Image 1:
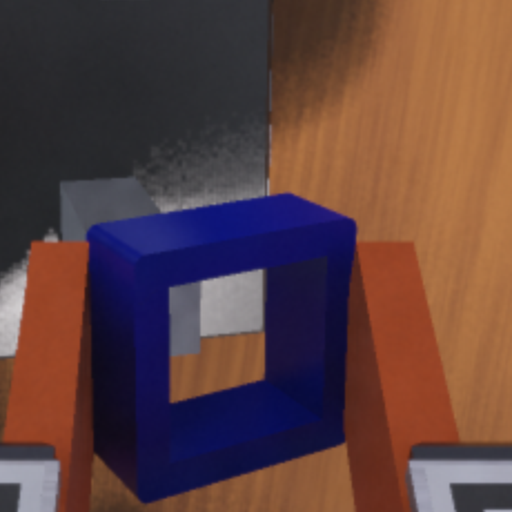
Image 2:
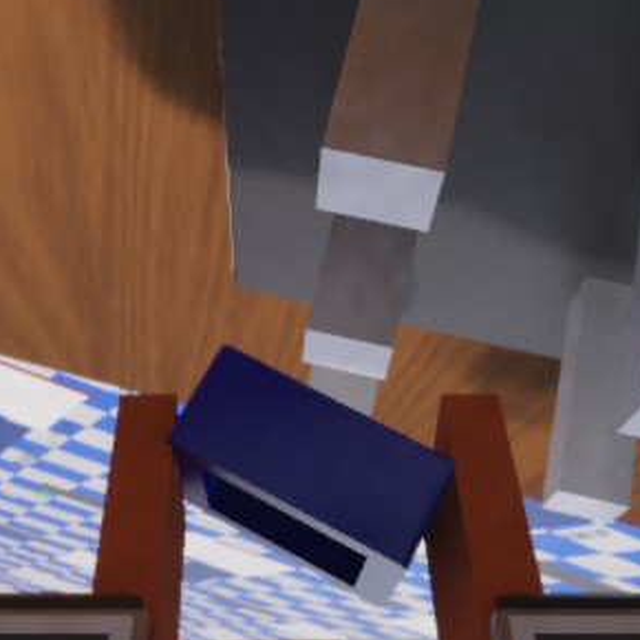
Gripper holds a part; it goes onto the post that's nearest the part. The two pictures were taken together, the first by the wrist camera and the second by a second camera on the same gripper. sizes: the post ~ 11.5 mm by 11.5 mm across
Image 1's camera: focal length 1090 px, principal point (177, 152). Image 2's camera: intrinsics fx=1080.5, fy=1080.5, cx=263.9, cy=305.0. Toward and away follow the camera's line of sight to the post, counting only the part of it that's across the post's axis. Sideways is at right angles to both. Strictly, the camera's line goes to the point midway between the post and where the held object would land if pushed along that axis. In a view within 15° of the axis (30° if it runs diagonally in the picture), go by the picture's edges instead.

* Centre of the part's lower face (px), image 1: (194, 319)
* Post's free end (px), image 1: (154, 313)
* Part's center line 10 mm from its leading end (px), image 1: (250, 357)
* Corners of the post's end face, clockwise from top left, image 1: (105, 271), (201, 263), (200, 353), (107, 362)
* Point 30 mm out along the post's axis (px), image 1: (223, 434)
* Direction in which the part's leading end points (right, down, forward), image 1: [-0.48, -0.21, 0.85]
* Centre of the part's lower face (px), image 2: (331, 438)
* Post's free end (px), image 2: (376, 191)
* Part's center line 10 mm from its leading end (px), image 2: (281, 529)
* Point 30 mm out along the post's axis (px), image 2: (309, 487)
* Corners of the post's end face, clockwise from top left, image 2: (321, 147), (444, 172), (427, 231), (316, 208)
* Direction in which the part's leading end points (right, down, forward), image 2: [0.48, -0.80, 0.35]
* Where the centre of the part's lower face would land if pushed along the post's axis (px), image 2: (377, 234)
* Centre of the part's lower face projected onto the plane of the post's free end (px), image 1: (146, 245)
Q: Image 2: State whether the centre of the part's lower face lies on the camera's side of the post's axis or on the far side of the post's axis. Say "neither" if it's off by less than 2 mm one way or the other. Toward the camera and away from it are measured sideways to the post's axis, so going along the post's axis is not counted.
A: Far side
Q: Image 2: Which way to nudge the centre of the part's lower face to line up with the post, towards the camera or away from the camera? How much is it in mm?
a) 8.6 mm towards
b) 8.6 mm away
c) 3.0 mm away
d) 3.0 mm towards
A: a
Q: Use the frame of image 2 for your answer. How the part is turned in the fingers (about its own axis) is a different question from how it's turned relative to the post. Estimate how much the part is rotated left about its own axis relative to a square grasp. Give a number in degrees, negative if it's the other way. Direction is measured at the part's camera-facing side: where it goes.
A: 0.3
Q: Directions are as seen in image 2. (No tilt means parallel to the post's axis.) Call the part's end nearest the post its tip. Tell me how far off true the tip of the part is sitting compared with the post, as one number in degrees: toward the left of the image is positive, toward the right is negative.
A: -15.2°
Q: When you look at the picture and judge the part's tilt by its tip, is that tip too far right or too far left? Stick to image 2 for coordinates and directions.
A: The tip is too far right.
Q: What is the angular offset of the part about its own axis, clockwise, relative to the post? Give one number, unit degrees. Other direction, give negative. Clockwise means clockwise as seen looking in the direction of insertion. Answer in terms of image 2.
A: 0.0
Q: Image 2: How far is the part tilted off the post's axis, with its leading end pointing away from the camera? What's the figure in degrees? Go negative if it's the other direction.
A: -0.8
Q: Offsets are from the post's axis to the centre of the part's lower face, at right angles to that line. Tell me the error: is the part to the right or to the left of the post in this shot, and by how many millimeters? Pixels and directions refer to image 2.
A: To the right, 1.0 millimeters
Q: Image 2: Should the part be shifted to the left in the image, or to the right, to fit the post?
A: It should be shifted to the left.
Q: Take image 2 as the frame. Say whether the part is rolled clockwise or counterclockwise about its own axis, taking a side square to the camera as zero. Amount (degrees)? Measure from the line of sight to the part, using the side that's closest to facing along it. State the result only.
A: 5.2° counterclockwise
